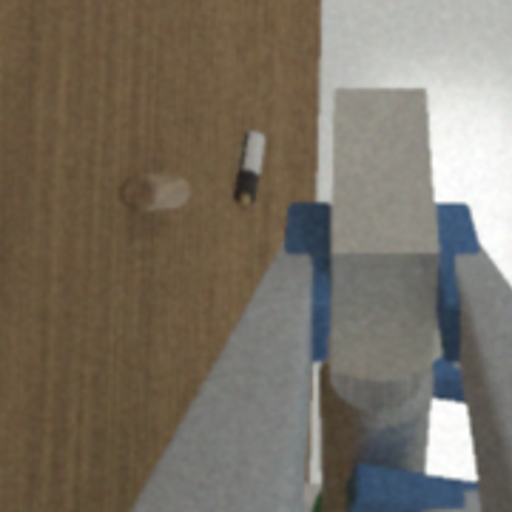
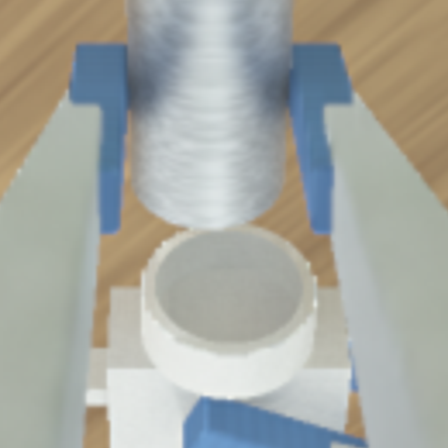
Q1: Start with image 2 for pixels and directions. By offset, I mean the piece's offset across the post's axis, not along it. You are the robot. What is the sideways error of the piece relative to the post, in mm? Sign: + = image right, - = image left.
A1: +3.4 mm
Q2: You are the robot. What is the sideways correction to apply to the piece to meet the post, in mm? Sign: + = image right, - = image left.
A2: -3.4 mm
